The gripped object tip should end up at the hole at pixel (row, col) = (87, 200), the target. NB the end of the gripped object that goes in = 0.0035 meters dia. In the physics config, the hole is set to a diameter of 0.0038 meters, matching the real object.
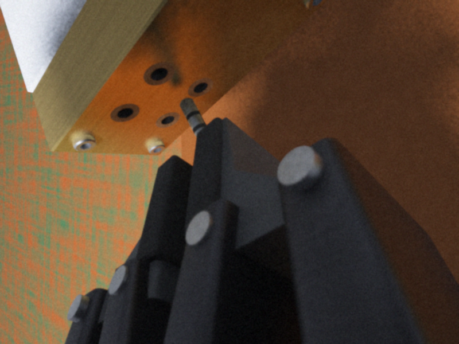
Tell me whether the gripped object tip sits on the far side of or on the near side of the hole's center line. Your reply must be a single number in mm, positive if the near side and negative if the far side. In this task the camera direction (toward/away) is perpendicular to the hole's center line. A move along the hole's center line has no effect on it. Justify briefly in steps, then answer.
Tip at (185,100), hole at (200,87)
Gap along the axis ≈ 2.7 mm
Pushed straight in, it lands at (180,92)
Its miss has a component of 5.0 px to the near side
Scale that way ≈ 2.31 px/mm
Offset = 5.0 / 2.31 = 2.2 mm
Answer: 2.2

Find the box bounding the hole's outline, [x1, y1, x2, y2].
[193, 82, 207, 92]

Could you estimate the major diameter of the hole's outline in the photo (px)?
15 px

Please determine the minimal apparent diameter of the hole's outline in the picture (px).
8 px

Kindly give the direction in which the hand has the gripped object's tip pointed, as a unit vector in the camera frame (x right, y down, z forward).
[-0.46, -0.86, 0.22]

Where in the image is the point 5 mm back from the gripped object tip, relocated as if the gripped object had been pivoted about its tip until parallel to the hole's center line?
(193,117)
